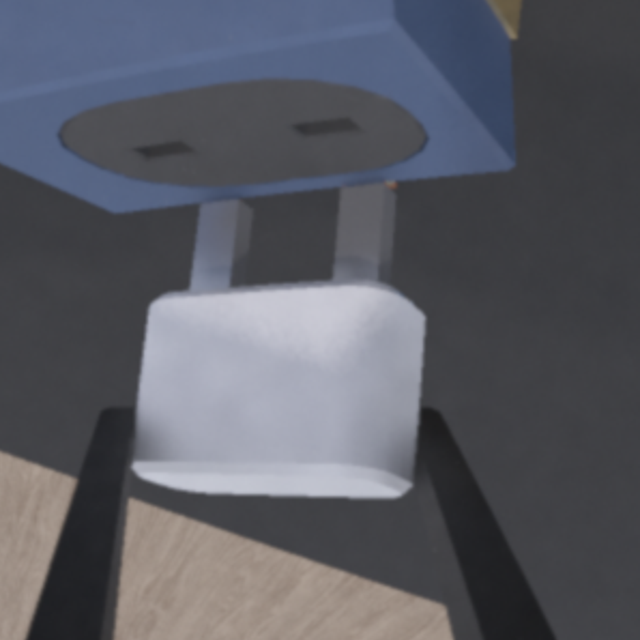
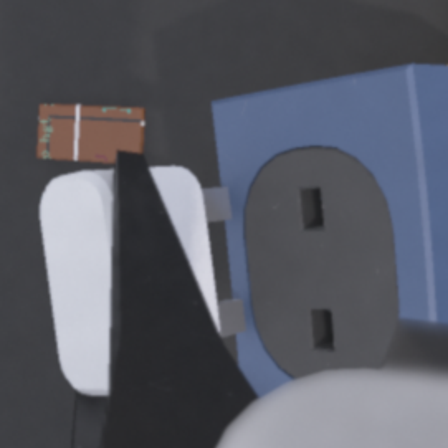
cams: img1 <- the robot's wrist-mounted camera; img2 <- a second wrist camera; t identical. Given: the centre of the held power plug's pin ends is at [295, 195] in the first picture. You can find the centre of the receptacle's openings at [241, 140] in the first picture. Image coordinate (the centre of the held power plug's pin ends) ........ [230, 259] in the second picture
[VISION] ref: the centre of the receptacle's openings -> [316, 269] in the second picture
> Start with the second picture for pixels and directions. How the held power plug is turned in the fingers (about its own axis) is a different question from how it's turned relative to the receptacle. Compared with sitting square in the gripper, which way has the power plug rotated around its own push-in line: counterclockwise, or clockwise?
It has rotated counterclockwise, by 31 degrees.

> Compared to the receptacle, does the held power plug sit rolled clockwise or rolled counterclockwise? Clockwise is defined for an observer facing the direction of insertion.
counterclockwise

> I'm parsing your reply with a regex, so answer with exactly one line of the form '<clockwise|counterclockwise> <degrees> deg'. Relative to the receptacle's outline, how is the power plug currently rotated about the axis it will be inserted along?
counterclockwise 3 deg

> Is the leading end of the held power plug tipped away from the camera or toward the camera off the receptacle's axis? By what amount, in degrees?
away, 8 degrees

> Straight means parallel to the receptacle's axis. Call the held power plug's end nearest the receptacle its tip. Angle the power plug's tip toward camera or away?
toward

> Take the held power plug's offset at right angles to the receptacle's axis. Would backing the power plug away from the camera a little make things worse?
Yes

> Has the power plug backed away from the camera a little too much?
Yes

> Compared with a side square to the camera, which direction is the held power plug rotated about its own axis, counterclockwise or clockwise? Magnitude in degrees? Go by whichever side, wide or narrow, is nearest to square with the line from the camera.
clockwise, 3 degrees

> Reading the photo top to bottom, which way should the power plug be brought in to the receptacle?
Toward the bottom
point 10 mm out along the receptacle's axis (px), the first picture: [240, 219]
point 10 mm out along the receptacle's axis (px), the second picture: [279, 277]
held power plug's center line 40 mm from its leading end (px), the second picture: [82, 285]
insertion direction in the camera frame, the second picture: [0.82, -0.14, 0.55]
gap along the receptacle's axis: 1.2 mm
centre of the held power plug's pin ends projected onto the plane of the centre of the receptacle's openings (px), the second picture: [235, 258]
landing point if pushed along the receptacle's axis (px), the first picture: [295, 187]

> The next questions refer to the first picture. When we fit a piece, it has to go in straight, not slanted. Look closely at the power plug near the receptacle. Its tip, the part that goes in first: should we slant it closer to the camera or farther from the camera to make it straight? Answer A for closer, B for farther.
A

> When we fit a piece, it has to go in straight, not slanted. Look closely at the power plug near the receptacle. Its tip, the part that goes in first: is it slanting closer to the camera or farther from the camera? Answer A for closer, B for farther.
B

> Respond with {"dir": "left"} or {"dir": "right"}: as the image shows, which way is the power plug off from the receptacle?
{"dir": "right"}
